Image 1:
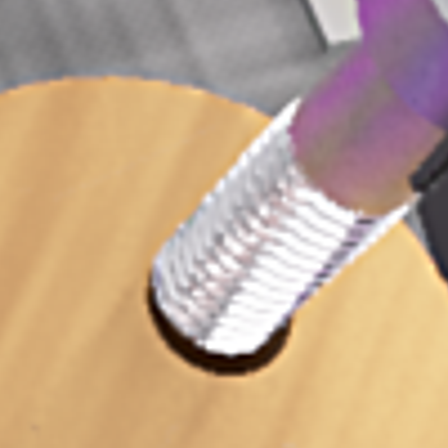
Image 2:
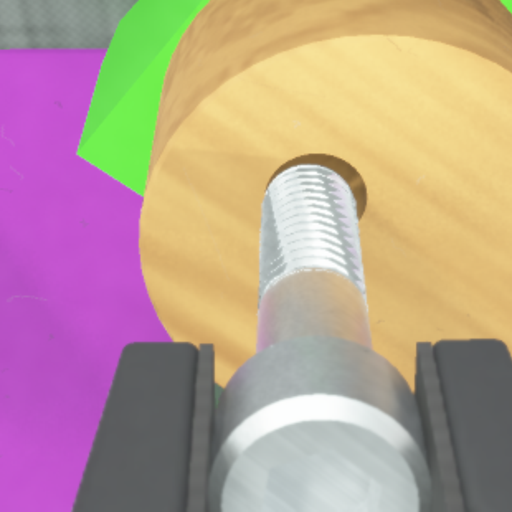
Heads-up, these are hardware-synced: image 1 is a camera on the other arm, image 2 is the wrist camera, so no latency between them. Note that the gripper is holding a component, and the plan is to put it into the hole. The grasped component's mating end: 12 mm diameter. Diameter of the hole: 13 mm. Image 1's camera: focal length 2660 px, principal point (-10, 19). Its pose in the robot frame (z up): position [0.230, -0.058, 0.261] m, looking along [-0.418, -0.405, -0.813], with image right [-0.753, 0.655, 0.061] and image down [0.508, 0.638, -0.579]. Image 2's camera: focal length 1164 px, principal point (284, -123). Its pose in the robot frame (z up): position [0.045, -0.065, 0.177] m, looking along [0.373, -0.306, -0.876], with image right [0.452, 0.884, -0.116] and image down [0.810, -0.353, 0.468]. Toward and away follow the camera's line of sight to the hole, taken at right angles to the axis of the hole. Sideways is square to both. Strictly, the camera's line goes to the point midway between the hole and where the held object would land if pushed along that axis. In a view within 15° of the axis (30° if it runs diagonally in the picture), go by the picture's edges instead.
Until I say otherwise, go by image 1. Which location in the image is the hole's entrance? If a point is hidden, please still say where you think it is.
(219, 304)

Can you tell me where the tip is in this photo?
(215, 291)

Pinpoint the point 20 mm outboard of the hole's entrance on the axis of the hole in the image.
(304, 202)

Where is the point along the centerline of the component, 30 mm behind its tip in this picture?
(386, 119)

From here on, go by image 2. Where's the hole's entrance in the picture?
(315, 198)

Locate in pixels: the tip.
(308, 205)

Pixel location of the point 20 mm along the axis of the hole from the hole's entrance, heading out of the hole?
(323, 302)

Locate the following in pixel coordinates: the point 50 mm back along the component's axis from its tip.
(319, 486)

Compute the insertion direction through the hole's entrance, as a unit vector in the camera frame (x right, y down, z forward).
[-0.02, -0.31, 0.95]

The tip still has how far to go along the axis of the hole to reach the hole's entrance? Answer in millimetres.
1 mm

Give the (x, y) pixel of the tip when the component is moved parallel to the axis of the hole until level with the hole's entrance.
(308, 201)

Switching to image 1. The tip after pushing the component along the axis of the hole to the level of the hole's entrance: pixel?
(212, 294)

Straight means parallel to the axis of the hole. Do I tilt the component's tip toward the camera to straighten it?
No.

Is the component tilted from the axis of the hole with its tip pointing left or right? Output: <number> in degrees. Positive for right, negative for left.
-3
